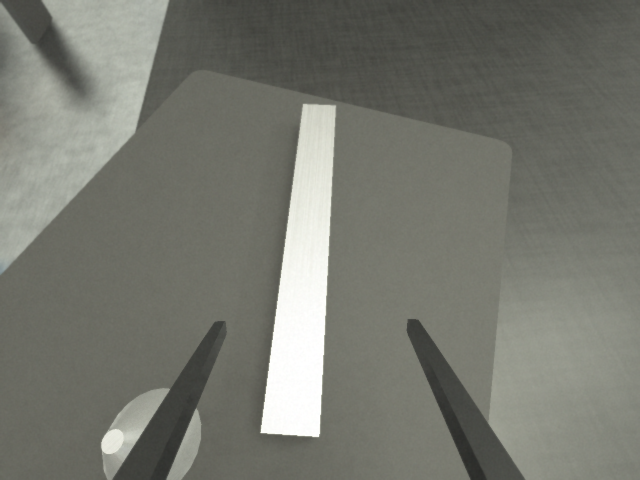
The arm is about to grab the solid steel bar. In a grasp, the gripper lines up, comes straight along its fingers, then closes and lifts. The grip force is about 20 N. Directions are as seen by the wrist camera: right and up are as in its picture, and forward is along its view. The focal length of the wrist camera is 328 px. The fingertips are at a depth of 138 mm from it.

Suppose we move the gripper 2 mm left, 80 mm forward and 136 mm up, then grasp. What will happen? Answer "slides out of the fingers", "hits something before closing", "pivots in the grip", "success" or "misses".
misses
